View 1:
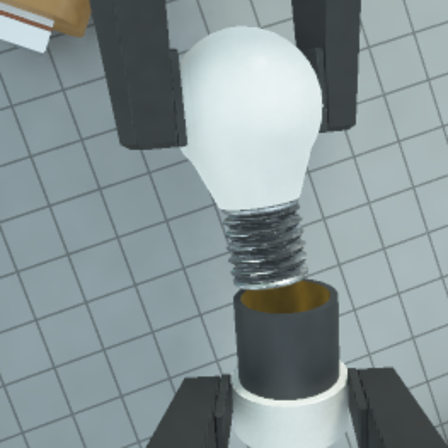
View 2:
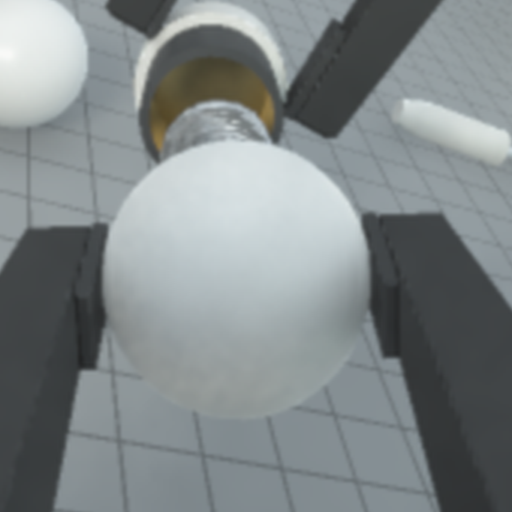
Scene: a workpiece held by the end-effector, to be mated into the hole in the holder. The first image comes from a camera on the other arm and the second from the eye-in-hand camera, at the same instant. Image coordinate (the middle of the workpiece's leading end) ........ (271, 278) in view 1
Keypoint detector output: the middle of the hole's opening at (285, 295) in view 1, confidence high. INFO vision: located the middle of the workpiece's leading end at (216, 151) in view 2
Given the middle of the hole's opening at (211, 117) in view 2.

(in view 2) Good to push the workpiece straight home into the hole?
No. Swing the workpiece's rear end 3 deg left and 6 deg to the near side, pivoting on its leading end. Shift the workpiece 3.8 mm to the near side. Then guide it straight in.
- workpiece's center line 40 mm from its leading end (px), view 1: (236, 44)
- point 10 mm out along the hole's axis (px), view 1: (283, 240)
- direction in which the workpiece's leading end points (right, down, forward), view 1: [0.14, 0.97, 0.21]
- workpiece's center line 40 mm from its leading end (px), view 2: (245, 334)
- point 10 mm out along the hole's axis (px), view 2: (212, 140)
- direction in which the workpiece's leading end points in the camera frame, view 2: [-0.07, -0.24, 0.97]
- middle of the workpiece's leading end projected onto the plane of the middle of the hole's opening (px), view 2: (216, 146)
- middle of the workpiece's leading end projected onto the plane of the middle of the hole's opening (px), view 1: (271, 290)
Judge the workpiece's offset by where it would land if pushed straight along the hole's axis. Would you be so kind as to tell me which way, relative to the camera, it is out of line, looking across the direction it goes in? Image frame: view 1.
Away from the camera
